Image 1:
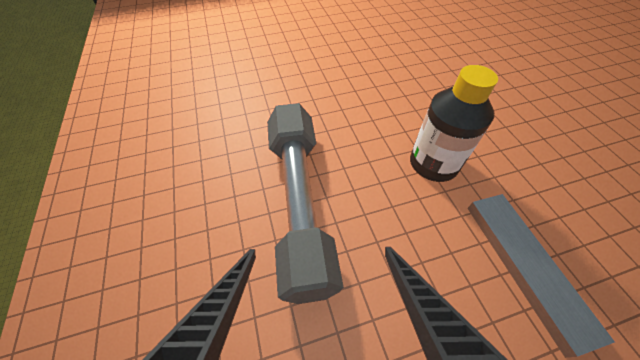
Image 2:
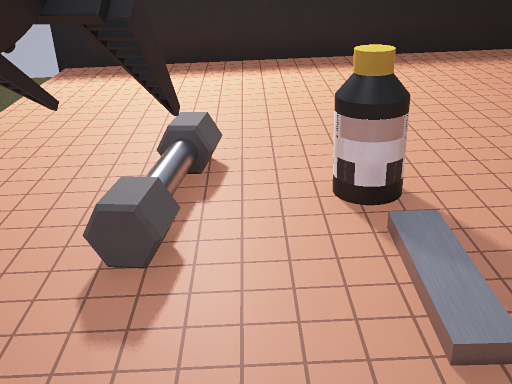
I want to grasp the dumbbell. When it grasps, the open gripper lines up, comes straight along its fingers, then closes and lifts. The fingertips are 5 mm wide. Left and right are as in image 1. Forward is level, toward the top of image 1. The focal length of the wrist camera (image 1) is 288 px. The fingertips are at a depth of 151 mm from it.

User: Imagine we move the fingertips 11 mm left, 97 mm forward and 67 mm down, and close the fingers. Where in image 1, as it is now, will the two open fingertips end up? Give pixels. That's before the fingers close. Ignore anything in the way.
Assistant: (271, 177) and (346, 175)

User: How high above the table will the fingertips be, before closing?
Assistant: 32 mm

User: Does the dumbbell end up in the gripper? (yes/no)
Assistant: no

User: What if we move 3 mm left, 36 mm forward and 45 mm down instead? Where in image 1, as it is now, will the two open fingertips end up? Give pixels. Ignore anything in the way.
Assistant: (269, 227) and (363, 226)

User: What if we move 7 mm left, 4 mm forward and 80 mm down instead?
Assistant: (267, 286) and (356, 285)
